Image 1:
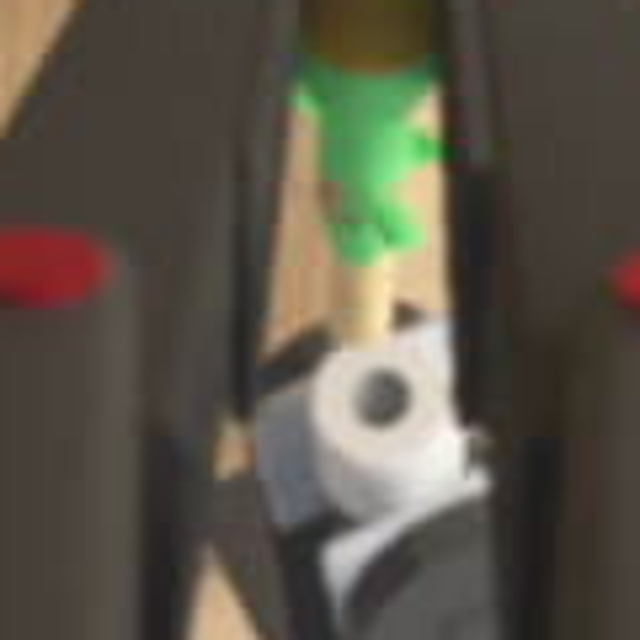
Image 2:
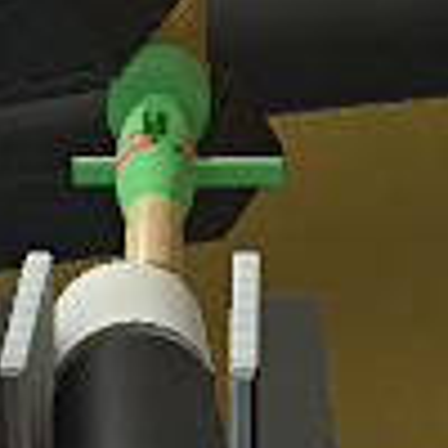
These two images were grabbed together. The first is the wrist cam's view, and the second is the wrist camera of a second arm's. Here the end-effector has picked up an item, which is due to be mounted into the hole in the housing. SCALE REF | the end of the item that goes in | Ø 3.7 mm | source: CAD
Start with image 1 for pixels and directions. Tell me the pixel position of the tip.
x=357, y=325
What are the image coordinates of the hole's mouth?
x=381, y=397
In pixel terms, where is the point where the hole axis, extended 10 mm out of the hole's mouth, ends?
x=369, y=325
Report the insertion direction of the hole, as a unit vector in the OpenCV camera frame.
[0.05, 0.63, 0.78]
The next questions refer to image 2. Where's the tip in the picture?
x=152, y=286
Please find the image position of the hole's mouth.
x=126, y=329
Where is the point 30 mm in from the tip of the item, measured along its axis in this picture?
x=158, y=77
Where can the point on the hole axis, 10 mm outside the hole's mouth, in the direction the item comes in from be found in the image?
x=119, y=265
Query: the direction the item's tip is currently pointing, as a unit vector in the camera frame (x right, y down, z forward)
[0.03, 0.53, -0.85]
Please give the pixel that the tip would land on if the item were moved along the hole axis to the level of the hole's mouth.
x=158, y=330
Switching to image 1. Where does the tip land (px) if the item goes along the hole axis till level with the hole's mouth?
x=364, y=373
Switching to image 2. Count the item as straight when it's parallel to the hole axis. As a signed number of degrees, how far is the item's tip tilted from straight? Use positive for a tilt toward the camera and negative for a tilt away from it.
-8°
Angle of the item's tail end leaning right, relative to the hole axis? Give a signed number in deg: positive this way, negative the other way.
5
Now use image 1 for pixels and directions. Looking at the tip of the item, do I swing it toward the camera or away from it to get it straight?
Away
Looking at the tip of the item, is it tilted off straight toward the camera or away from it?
Toward
